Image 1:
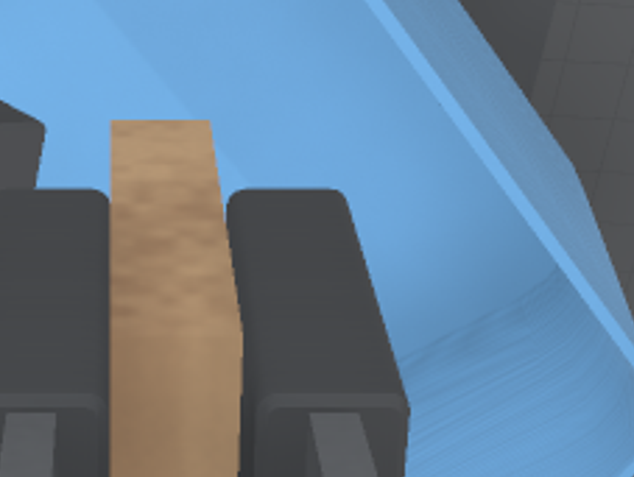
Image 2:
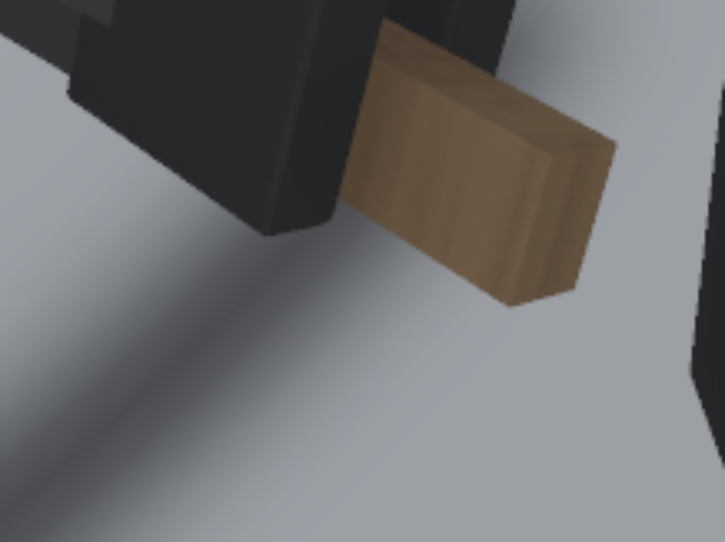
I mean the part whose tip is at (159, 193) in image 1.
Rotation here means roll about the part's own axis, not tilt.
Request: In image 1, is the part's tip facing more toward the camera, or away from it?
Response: Away
